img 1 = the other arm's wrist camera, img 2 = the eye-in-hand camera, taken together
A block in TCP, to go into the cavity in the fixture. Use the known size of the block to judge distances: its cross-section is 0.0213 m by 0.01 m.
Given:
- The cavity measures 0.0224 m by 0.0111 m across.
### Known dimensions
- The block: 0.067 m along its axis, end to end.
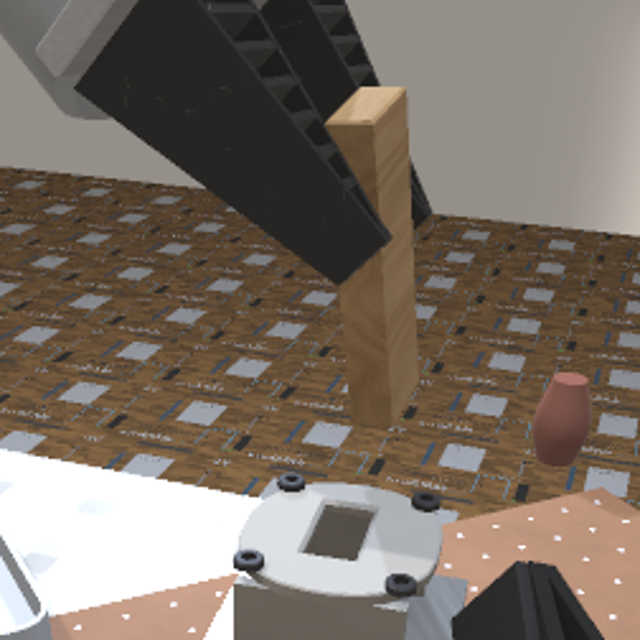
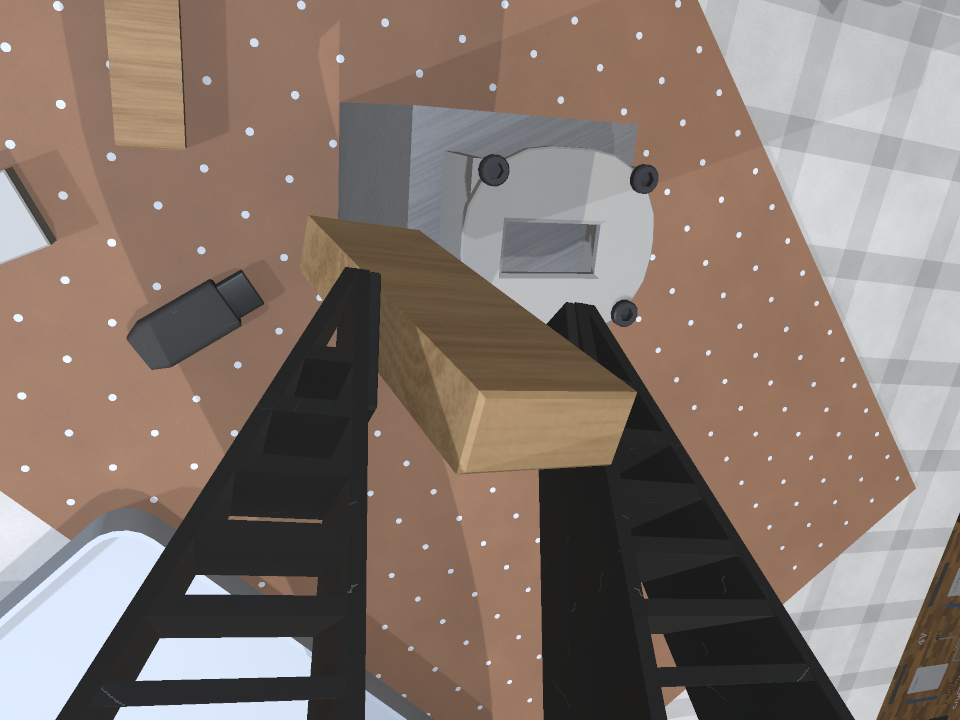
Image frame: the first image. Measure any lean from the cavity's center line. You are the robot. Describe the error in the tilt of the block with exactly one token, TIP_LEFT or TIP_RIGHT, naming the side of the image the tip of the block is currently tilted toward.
TIP_RIGHT

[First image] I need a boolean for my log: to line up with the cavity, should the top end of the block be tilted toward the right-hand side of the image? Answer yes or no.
yes

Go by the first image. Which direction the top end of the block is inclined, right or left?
It is inclined to the left.

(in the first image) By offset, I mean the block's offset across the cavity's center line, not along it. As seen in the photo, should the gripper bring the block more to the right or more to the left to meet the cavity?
It should bring it more to the left.

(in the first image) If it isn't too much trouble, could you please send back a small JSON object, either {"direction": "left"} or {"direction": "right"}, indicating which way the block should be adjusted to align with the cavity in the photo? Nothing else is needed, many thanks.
{"direction": "left"}

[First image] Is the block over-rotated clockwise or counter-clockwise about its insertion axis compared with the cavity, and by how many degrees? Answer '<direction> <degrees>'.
clockwise 8

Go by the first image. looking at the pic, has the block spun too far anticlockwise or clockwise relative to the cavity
clockwise

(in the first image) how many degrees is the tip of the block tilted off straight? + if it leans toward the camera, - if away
-8°

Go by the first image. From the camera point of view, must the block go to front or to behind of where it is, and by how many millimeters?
To front, 43.2 mm

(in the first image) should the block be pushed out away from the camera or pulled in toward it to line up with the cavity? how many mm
pulled in toward the camera, 43.2 mm
